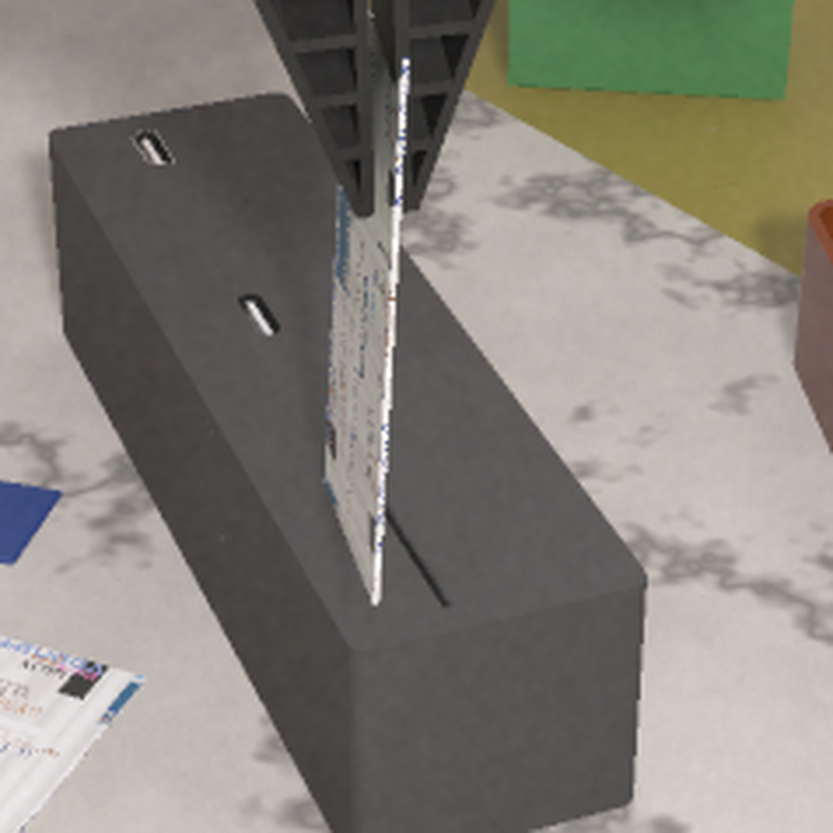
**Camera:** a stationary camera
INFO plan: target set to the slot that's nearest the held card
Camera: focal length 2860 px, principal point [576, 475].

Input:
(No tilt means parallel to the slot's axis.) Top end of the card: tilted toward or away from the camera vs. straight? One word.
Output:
away

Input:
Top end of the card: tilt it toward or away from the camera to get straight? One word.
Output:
toward

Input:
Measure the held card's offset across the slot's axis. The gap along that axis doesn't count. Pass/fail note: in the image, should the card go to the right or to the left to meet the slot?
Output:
To the right

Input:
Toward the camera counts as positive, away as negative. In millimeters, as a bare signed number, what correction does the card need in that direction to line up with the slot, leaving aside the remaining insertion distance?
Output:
-21

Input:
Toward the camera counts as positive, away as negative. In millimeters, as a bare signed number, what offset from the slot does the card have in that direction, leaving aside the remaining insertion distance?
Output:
21

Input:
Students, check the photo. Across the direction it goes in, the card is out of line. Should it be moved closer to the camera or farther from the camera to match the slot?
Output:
Farther

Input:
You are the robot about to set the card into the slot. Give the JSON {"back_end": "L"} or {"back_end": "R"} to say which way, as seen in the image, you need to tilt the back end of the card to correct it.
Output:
{"back_end": "L"}

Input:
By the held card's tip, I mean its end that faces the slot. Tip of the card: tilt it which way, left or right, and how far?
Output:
3° to the right

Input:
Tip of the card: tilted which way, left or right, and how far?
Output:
3° to the left

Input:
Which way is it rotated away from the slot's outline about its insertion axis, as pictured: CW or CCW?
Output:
CW

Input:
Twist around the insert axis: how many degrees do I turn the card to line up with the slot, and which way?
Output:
12°, counterclockwise
